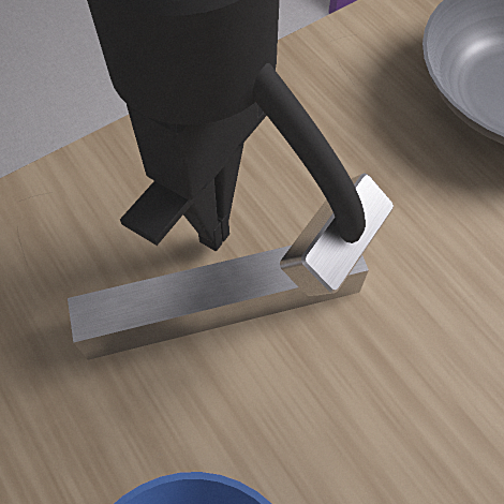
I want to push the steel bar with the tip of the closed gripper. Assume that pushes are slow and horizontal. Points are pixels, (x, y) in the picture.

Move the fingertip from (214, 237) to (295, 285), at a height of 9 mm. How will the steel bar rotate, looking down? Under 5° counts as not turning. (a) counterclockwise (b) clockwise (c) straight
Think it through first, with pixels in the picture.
In the picture, it goes mostly right.
The center of mass is at (220, 295). Projected to the push's height, it's at (221, 299).
The push's line passes above the center of mass.
Pushing right, above the center of mass, turns it clockwise.
Answer: b
